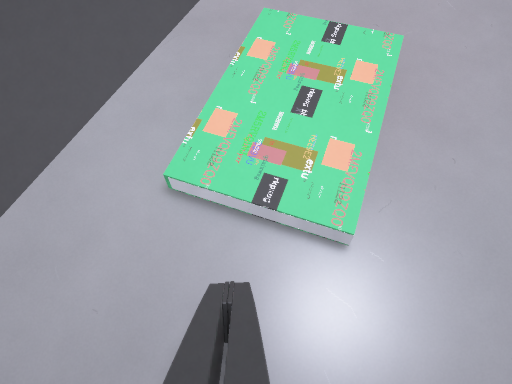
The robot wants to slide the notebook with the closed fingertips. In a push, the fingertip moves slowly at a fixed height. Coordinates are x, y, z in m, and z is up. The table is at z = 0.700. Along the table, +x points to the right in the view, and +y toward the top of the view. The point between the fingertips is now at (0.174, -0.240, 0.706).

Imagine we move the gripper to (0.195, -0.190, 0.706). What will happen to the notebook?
It slides along with almost no turn.
